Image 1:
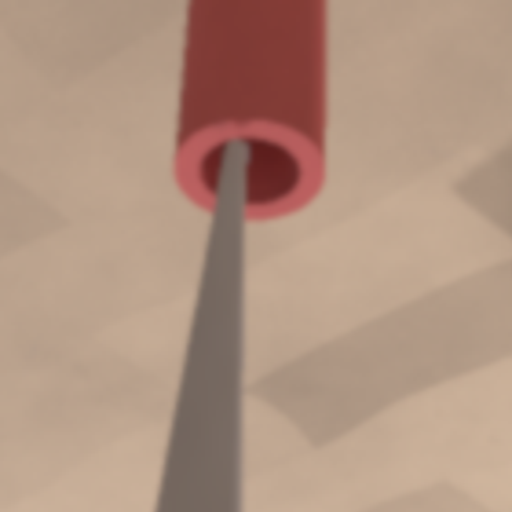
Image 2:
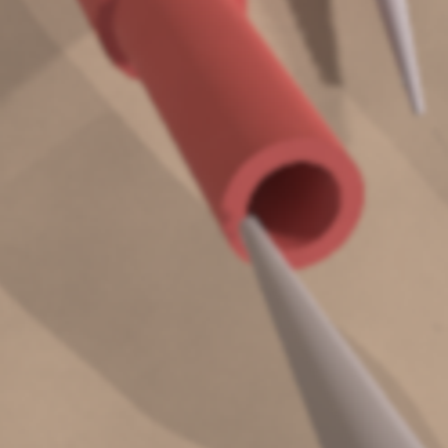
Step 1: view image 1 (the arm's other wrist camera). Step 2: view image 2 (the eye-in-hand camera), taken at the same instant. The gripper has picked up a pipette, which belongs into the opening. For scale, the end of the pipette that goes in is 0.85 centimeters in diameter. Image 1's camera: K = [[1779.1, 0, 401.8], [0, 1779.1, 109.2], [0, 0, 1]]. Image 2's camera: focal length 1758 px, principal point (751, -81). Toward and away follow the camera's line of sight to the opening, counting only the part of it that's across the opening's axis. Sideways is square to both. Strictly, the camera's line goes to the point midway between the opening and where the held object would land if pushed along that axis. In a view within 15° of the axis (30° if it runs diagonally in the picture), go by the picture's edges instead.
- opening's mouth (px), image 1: (249, 172)
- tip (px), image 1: (236, 145)
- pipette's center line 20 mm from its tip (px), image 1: (217, 330)
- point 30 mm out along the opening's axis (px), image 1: (236, 456)
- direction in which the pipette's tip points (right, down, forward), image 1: [0.01, -0.73, 0.69]
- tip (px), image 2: (246, 225)
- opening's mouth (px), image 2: (294, 205)
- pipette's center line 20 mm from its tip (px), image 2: (307, 336)
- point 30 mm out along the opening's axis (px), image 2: (395, 362)
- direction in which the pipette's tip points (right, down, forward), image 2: [-0.49, -0.32, 0.81]
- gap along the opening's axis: 1 mm
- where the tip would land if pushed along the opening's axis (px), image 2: (243, 220)
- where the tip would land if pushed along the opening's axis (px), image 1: (236, 136)
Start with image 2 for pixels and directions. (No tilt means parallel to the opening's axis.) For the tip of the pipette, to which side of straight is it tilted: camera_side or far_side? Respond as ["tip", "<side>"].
["tip", "camera_side"]
